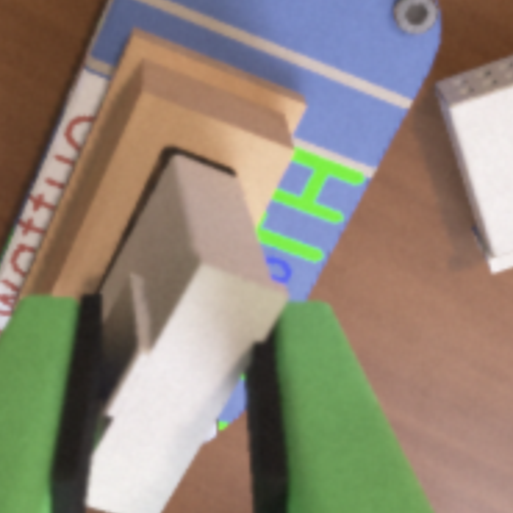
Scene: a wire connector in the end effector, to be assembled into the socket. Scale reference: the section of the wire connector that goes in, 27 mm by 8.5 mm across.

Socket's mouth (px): (154, 259)
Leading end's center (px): (154, 264)
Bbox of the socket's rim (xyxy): [72, 142, 240, 366]
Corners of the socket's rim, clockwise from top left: (164, 142), (240, 171), (144, 366), (72, 342)
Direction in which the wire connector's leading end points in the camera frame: [-0.13, -0.41, 0.90]
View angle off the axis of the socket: 29 degrees
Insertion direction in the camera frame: [-0.06, -0.38, 0.92]
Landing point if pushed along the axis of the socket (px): (154, 257)
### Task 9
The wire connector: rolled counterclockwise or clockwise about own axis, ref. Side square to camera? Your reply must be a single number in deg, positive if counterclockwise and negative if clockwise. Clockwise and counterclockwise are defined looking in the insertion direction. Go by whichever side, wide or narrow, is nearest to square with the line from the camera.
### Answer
-33
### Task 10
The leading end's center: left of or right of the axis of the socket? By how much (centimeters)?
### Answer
Right, 0.01 cm
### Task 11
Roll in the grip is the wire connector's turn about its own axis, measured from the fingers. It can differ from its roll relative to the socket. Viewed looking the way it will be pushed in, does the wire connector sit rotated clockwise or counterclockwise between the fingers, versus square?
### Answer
clockwise
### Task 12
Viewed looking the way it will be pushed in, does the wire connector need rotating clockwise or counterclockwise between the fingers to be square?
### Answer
counterclockwise
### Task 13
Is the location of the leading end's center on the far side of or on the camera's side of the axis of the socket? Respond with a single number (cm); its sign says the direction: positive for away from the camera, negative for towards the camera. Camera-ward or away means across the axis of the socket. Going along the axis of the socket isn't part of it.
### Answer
-0.02
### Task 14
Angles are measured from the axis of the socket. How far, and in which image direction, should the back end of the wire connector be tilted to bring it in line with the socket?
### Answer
5° to the left
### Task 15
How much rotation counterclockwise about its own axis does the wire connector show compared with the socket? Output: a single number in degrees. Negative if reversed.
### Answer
-3
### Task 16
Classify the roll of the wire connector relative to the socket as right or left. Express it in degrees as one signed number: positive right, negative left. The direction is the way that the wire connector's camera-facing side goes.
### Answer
3
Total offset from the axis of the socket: 0.02 cm
